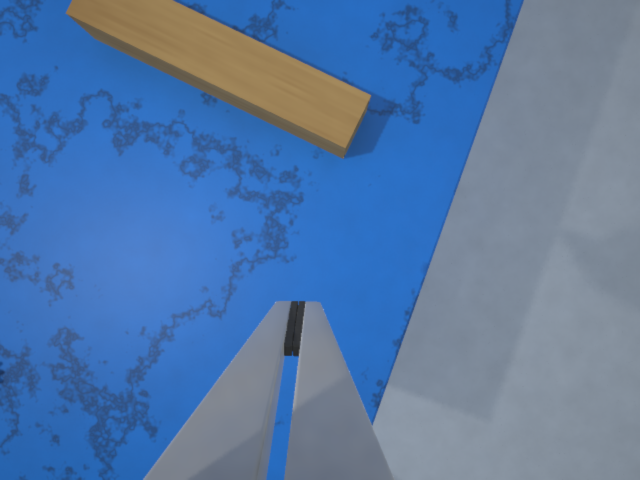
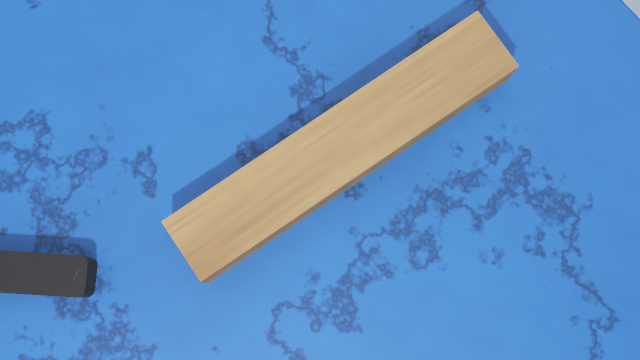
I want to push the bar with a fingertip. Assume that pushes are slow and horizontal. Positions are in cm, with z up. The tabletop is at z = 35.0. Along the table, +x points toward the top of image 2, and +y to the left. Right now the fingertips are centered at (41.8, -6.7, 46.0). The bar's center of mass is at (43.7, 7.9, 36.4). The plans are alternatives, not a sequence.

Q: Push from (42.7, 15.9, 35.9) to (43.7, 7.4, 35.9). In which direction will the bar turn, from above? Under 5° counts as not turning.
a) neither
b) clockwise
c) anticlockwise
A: c

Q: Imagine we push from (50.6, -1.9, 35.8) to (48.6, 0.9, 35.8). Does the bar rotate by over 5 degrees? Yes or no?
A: No

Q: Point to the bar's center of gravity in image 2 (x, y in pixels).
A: (342, 148)

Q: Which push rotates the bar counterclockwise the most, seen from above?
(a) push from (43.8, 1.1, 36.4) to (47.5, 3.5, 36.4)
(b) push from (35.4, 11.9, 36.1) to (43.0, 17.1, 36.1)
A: (a)

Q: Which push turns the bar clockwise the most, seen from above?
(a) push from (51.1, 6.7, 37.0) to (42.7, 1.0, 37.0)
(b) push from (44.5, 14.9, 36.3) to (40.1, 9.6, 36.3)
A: (a)
